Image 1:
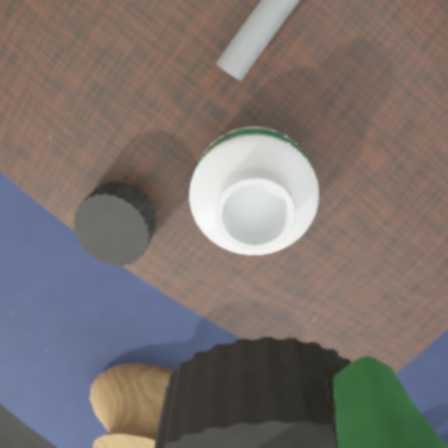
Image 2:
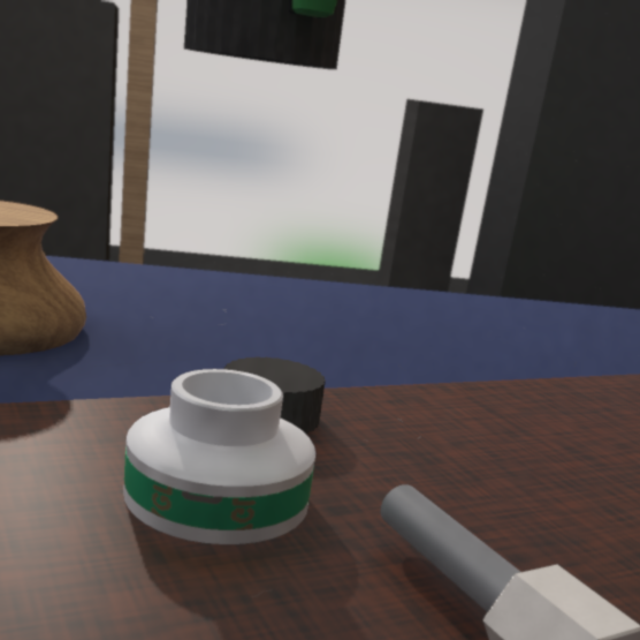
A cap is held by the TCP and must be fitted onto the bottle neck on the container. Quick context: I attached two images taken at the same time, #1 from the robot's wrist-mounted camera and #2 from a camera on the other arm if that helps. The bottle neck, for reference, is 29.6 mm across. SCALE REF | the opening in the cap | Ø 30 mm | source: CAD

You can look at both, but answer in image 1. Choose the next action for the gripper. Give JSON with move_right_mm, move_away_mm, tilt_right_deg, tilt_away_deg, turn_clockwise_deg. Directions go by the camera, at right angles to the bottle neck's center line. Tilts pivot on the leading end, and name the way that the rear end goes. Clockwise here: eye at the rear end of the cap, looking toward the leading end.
{"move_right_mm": 0.1, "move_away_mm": 0.1, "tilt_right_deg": 0, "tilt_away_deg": 0, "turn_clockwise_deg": 0}
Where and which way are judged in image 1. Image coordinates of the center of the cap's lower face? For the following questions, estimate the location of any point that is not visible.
(264, 403)
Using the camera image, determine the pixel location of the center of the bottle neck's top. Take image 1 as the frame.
(255, 216)
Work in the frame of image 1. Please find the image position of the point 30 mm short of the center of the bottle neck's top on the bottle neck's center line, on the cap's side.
(257, 260)
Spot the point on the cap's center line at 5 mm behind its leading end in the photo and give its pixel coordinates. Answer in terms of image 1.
(265, 425)
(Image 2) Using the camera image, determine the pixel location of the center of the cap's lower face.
(260, 59)
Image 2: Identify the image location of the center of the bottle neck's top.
(227, 387)
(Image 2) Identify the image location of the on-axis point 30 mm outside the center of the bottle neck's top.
(238, 276)
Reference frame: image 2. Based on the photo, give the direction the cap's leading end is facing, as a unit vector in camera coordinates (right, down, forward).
[-0.12, 0.92, 0.37]
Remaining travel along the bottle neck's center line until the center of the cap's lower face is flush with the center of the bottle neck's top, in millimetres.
80 mm
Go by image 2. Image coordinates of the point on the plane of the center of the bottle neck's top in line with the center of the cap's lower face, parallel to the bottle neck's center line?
(228, 387)
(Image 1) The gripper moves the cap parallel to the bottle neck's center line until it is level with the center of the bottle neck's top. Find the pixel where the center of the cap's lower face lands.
(255, 216)
